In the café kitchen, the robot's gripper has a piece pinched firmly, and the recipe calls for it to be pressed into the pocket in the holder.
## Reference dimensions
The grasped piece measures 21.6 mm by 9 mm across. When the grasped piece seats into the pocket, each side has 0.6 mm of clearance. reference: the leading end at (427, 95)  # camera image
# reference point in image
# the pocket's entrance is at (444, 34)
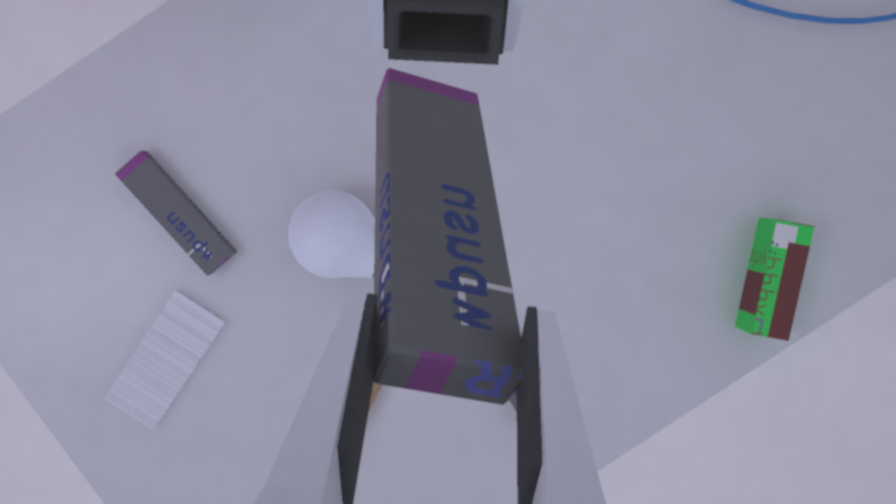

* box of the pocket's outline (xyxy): [398, 12, 492, 55]
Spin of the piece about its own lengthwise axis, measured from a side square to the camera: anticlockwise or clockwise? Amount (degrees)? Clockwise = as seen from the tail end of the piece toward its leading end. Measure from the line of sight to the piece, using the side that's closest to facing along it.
clockwise, 23.1°
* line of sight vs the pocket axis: 26.6°
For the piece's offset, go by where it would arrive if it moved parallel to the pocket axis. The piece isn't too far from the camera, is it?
Yes, it is.
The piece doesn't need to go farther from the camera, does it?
No, it doesn't.
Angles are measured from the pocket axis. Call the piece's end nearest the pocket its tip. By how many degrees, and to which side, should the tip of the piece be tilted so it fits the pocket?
4.1° to the right
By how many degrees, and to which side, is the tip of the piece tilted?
4.1° to the left
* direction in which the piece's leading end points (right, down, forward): [-0.06, -0.68, 0.73]
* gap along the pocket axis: 22.9 mm
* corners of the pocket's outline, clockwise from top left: (398, 12), (492, 17), (488, 55), (398, 51)
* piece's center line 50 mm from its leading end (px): (439, 244)
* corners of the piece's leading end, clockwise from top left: (389, 69), (474, 94), (462, 120), (379, 97)
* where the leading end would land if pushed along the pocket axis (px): (429, 47)
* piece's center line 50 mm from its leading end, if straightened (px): (419, 245)
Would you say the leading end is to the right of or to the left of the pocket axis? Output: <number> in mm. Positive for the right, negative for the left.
-3.5
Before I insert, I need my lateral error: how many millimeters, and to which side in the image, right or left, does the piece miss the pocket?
3.5 mm, left
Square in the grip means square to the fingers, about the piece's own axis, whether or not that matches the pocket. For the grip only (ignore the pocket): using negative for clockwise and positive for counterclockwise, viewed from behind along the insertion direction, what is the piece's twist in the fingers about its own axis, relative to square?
-17.1°
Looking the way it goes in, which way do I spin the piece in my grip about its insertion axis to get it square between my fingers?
Counterclockwise
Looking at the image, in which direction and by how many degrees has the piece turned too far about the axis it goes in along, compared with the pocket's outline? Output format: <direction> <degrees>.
clockwise 17.2
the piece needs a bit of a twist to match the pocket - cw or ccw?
ccw
